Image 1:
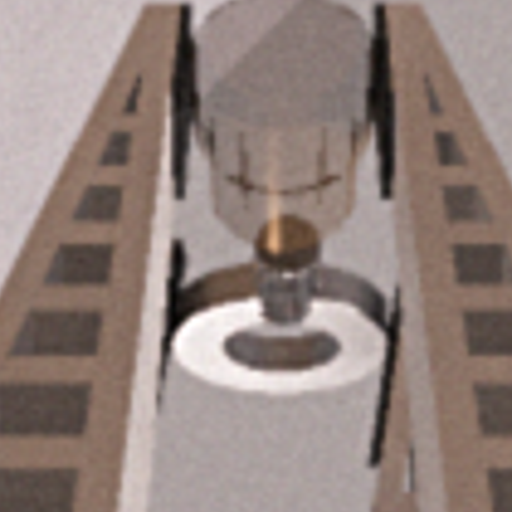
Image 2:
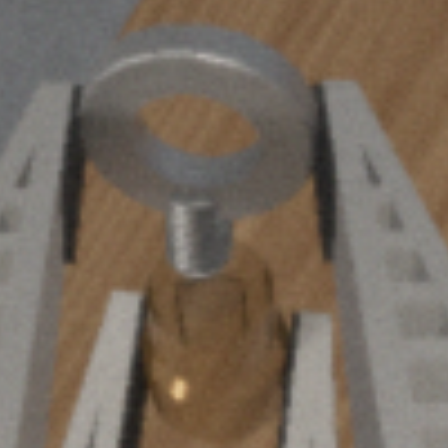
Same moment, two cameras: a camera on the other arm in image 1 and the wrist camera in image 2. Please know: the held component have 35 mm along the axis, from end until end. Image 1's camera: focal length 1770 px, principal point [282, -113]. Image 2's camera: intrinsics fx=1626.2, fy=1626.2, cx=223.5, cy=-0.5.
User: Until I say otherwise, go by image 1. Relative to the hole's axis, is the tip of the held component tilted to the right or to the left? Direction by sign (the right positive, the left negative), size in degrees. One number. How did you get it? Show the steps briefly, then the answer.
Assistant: Tip at [288, 244]
30 mm back along its center line: [278, 358]
If it were straight, that would be at [287, 386]
The difference has a component of 9.6 px to the left
At about 8.03 px/mm, that's 9.6 / 8.03 = 1.2 mm
Its back end leans asin(1.2 / 30) = 2° that way, so its tip points to the right
=> 2
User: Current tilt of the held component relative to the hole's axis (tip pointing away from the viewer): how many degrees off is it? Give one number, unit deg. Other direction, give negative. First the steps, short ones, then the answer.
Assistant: Tip at [288, 244]
30 mm back along its center line: [278, 358]
If it were straight, that would be at [287, 386]
The difference has a component of 26.5 px away from the viewer
At about 7.11 px/mm, that's 26.5 / 7.11 = 3.7 mm
Its back end leans asin(3.7 / 30) = 7° that way, so its tip points toward the viewer
=> -7
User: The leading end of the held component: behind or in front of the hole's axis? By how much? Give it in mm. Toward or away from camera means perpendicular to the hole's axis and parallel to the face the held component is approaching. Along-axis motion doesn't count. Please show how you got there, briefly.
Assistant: Image 1: tip at [288, 244], hole at [282, 190]
Image 2: tip at [199, 252], hole at [209, 289]
Let g be the gap along the axis, d the offset away from image 1's camera, and s the offset to the right in image 1
s ≈ 0.6 mm
In image 1 it looks 6.0 mm out along the axis: 0.6 g - 0.8 d = 6.0
In image 2 it looks 4.4 mm out along the axis: 0.52 g + 0.83 d + 0.21 s = 4.4
Solving: g = 9.2 mm, d = -0.6 mm
=> In front, 0.6 mm
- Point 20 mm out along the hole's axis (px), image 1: [282, 294]
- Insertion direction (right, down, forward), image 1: [0.00, -0.73, -0.69]
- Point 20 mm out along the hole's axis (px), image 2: [199, 197]
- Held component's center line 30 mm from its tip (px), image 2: [198, 72]
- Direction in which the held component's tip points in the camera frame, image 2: [-0.01, 0.75, 0.67]
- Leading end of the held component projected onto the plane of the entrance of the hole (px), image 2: [203, 293]
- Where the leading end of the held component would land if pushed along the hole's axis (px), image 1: [288, 194]
